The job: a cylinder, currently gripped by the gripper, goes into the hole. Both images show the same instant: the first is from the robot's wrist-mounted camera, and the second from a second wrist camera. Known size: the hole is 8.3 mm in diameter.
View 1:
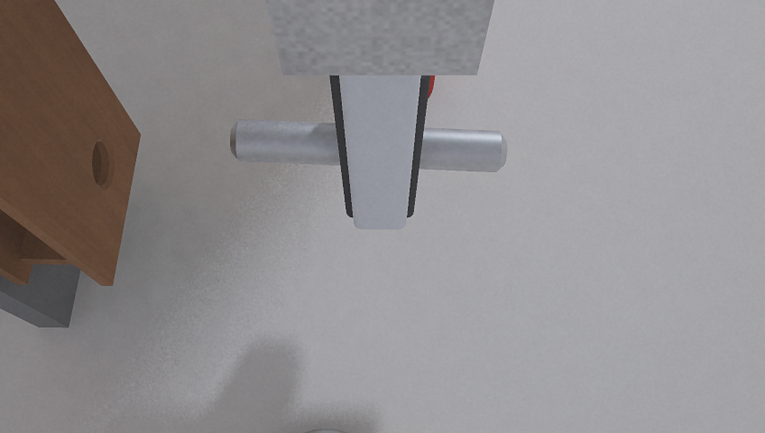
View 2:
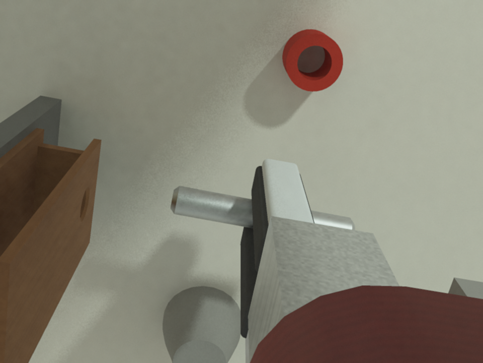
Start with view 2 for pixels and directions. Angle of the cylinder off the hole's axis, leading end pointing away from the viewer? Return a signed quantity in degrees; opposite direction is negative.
-1.5
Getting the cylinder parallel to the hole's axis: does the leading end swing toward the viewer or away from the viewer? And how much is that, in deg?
1.5° away
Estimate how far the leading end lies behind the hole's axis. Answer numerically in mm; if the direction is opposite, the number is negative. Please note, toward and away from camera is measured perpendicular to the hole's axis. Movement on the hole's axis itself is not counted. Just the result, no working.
-2.1
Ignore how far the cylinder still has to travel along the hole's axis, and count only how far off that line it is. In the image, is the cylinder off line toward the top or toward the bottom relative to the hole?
Toward the top
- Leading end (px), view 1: (232,139)
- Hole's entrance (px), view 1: (103,163)
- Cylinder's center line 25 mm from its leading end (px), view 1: (364,145)
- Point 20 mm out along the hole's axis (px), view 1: (211,165)
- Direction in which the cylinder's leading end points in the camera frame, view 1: [-1.00, -0.04, -0.02]
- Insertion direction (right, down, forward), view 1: [-1.00, -0.02, -0.01]
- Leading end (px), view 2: (172,199)
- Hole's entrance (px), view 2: (84,204)
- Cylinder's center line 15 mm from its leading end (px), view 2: (225,208)
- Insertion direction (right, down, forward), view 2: [-0.98, -0.18, -0.08]
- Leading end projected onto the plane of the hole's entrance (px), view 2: (87,184)
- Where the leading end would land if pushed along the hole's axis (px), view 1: (110,137)
